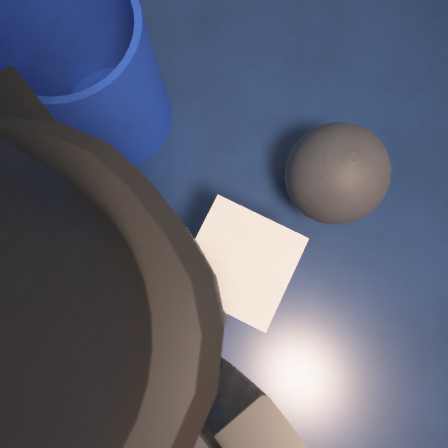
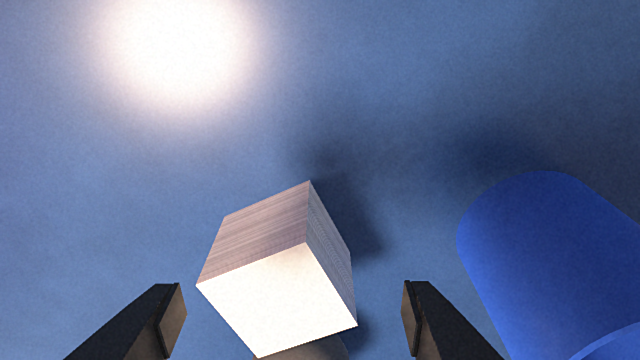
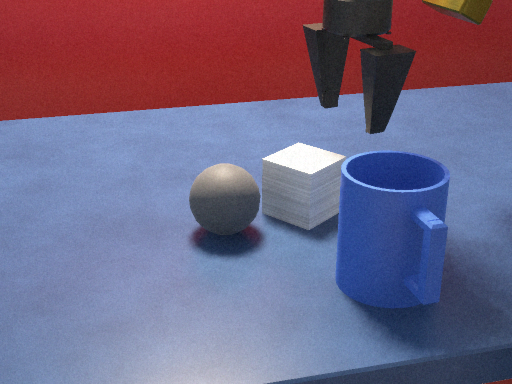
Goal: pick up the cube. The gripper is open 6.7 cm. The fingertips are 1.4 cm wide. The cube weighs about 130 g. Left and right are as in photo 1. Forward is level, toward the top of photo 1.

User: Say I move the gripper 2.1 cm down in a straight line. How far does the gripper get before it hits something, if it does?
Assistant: All the way
